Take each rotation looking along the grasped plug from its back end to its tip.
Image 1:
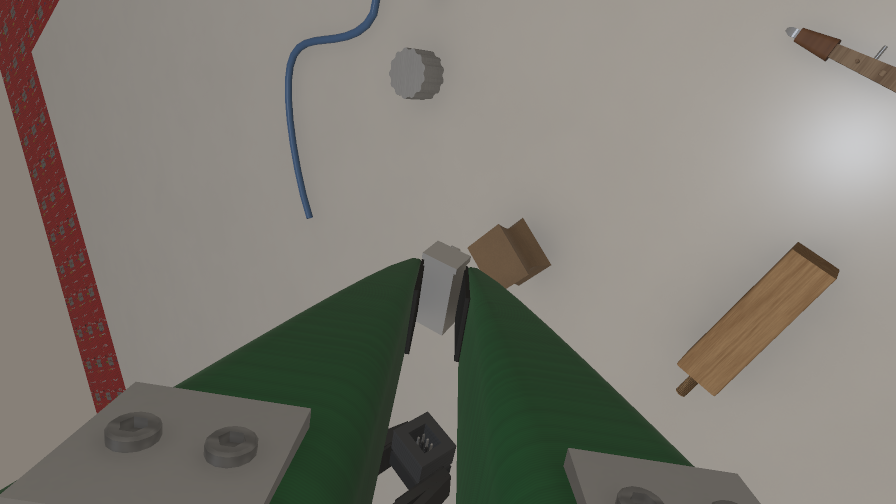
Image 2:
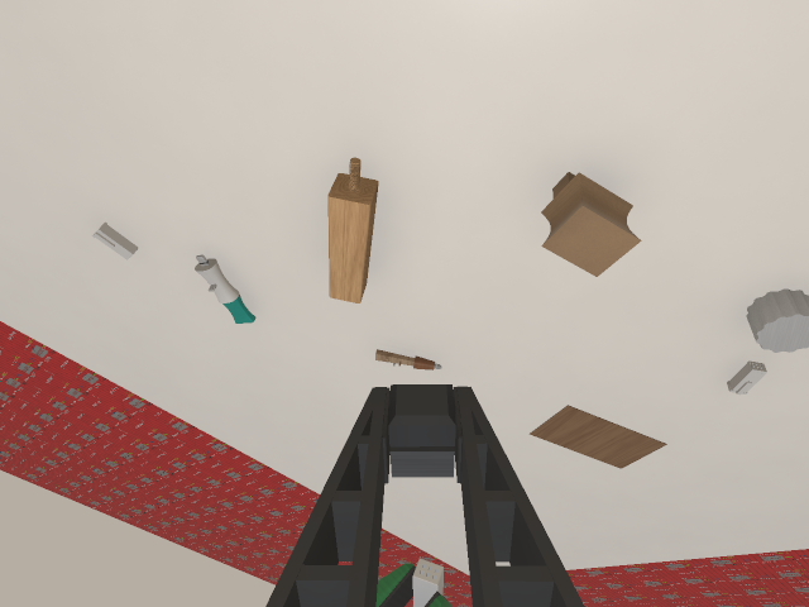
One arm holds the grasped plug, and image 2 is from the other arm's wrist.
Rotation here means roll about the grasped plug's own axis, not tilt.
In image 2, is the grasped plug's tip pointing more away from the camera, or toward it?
Toward
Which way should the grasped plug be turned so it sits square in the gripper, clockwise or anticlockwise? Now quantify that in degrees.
28° anticlockwise
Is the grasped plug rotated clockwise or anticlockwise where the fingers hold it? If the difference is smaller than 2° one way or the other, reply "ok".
Clockwise
